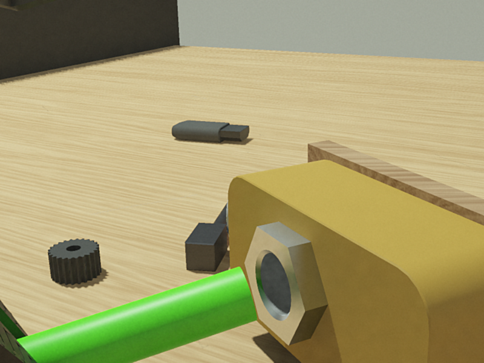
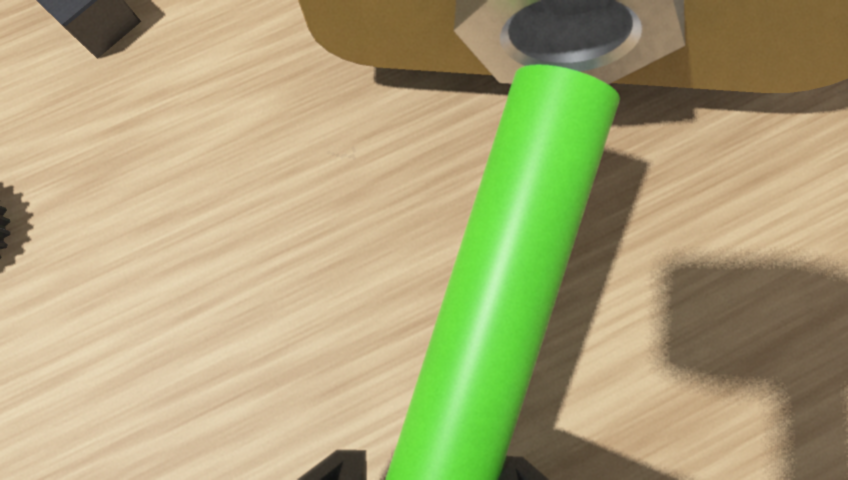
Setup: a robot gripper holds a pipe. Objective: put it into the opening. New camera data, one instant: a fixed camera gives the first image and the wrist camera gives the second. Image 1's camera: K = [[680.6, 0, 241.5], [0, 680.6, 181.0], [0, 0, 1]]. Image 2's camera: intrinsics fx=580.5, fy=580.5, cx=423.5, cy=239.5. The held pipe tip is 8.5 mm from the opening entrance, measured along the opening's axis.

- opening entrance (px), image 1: (272, 285)
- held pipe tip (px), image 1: (247, 293)
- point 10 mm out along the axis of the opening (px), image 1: (243, 292)
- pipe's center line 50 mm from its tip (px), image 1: (85, 347)
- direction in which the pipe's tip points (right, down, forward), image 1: [0.95, -0.29, 0.14]
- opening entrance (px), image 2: (568, 37)
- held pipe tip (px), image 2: (566, 87)
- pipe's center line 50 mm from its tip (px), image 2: (470, 386)
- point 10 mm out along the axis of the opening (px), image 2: (567, 94)
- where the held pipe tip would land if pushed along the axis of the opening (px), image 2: (567, 39)
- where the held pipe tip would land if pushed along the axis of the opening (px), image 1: (272, 286)
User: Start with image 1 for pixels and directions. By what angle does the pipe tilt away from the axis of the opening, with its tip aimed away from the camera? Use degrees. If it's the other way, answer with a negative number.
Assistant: -18
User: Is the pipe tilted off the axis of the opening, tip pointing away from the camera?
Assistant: no
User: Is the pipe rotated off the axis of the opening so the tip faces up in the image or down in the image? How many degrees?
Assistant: up, 3 deg
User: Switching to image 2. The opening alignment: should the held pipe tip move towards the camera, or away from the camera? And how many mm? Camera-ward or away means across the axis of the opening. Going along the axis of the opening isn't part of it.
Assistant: towards, 1 mm
